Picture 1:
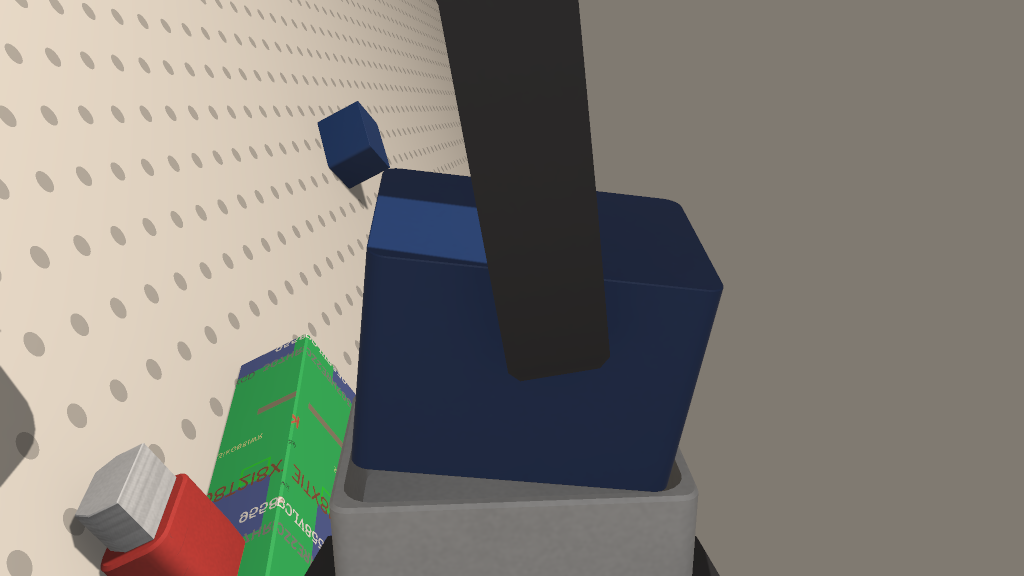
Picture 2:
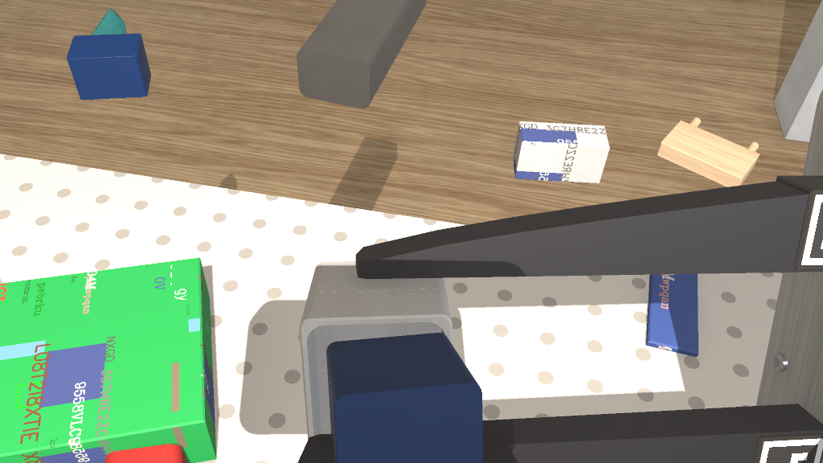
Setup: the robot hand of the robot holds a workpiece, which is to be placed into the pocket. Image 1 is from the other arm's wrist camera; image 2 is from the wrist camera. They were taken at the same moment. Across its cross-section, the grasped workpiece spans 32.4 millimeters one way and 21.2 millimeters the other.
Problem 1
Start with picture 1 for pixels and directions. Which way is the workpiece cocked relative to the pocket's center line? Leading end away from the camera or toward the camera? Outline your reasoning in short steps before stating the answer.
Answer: Leading end at [508, 417]
10 mm back along its center line: [521, 340]
If it were straight, that would be at [507, 334]
The difference has a component of 4.9 px toward the camera
At about 3.83 px/mm, that's 4.9 / 3.83 = 1.3 mm
Its rear end leans asin(1.3 / 10) = 7° that way, so its leading end points away from the camera
=> away
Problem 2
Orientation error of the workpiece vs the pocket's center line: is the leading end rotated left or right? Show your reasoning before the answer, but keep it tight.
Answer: Leading end at [508, 417]
10 mm back along its center line: [521, 340]
If it were straight, that would be at [507, 334]
The difference has a component of 13.8 px right
At about 9.49 px/mm, that's 13.8 / 9.49 = 1.5 mm
Its rear end leans asin(1.5 / 10) = 9° that way, so its leading end points left
=> left
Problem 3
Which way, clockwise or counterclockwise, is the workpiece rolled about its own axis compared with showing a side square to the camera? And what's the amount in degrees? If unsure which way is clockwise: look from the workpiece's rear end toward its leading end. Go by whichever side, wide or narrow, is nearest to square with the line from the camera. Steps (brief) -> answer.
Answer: Across its leading end, its midline runs from [360, 404] to [651, 430]
Square to the camera, that would run from [363, 392] to [653, 443]
So it's rolled about 8° counterclockwise
=> counterclockwise, 8°
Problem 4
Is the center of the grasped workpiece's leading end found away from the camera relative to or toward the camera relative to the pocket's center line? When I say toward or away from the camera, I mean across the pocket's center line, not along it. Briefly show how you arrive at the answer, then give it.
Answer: Picture 1: leading end at [508, 417], pocket at [509, 436]
Picture 2: leading end at [391, 424], pocket at [379, 412]
Let g be the gap along the axis, d the offset away from picture 1's camera, and s the offset to the right in picture 1
s ≈ -0.1 mm
In picture 1 it looks 2.1 mm out along the axis: 0.87 g + 0.5 d = 2.1
In picture 2 it looks 2.2 mm across the axis (right is positive): -1.0 d - 0.01 s = 2.2
Solving: g = 3.7 mm, d = -2.2 mm
=> toward
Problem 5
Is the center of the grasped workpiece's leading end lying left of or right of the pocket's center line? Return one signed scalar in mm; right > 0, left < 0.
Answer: -0.1
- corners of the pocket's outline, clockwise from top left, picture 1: [363, 393], [643, 384], [688, 490], [340, 503]
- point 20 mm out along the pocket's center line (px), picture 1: [508, 271]
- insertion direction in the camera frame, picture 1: [0.01, 0.94, 0.35]
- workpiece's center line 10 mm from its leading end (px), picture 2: [399, 451]
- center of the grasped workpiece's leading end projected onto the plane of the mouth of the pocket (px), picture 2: [391, 413]
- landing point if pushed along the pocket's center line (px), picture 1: [508, 446]
